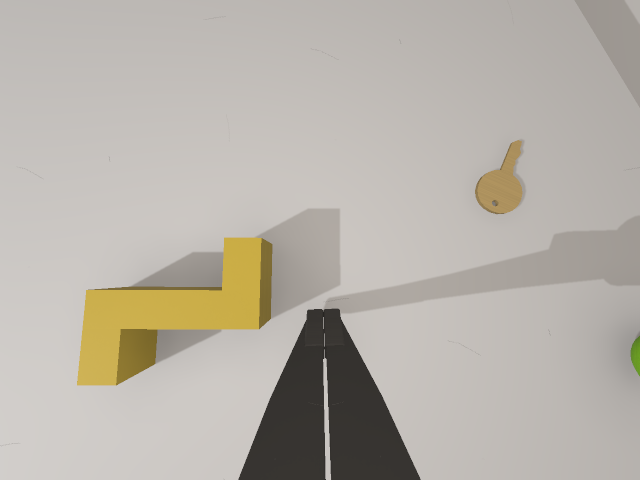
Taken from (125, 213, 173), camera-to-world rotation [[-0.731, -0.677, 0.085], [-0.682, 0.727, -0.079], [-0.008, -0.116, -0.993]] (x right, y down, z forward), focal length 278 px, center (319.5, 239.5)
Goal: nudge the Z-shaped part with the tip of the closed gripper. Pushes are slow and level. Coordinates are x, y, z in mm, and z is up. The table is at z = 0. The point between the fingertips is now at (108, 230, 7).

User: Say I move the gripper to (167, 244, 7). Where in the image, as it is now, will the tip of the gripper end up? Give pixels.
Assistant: (234, 262)

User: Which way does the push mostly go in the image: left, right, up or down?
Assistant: left

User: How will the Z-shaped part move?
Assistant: It slides, and turns counterclockwise by about 15° (seen from above).
